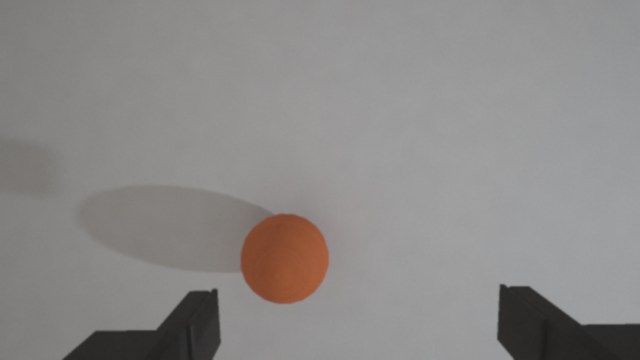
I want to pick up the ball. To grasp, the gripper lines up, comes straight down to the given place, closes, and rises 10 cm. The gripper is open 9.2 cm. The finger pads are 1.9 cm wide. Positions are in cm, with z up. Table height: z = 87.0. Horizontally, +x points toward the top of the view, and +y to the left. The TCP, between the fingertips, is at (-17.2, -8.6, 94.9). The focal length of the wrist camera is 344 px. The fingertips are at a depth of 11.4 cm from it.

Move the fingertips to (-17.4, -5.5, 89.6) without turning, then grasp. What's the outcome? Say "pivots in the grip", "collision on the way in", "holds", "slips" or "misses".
holds
